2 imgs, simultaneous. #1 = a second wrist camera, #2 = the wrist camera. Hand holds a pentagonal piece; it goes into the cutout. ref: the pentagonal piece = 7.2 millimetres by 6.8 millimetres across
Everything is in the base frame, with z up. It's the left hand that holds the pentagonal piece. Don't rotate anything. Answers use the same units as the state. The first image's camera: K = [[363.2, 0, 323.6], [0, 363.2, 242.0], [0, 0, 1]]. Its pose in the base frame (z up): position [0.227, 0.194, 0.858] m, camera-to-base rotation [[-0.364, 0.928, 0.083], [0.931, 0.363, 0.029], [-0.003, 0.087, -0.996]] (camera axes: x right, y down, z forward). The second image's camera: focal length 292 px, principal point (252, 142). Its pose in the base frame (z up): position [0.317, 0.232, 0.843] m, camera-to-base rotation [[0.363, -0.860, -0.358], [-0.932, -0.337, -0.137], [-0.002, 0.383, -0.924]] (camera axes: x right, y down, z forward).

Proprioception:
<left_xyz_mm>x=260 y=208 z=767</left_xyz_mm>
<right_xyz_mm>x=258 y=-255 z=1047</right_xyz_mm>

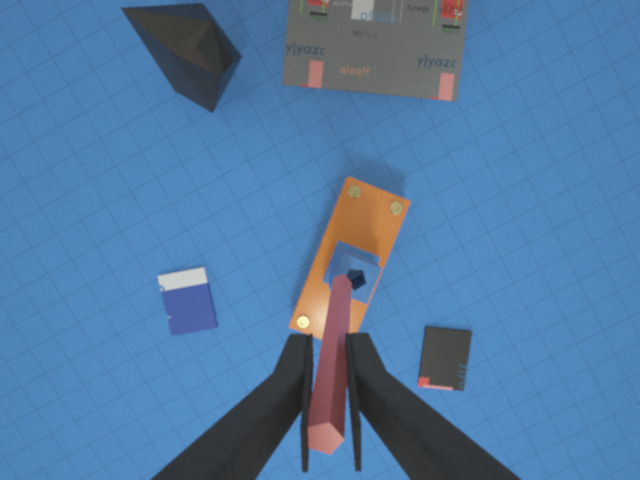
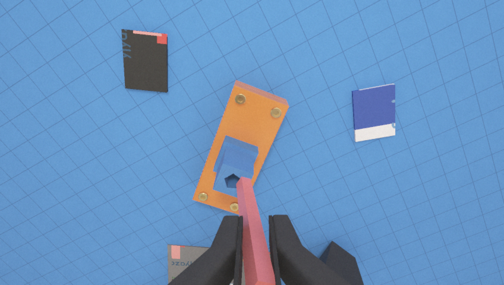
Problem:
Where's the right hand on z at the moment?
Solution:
1047
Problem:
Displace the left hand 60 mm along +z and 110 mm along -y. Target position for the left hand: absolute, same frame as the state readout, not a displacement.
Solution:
x=260 y=98 z=827
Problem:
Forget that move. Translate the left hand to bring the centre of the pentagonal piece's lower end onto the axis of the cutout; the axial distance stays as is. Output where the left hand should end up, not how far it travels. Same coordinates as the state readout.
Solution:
x=257 y=213 z=767
